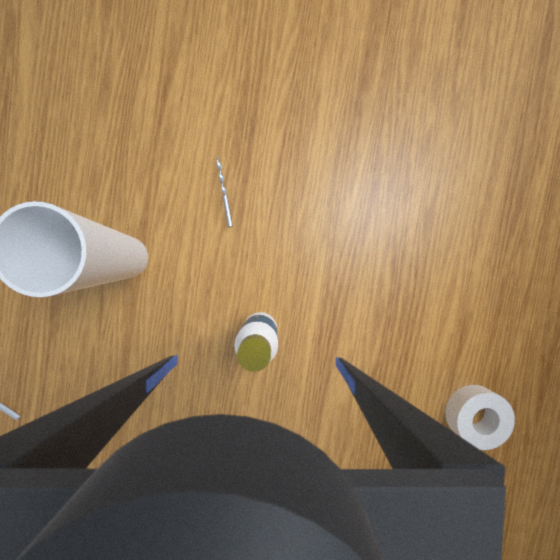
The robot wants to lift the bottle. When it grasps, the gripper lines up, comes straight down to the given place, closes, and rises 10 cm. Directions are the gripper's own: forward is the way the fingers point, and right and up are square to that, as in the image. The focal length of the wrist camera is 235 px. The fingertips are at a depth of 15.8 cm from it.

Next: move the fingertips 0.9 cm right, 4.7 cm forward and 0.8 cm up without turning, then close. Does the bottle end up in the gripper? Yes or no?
No

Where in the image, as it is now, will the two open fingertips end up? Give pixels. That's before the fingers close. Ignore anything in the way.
(210, 329) and (331, 331)
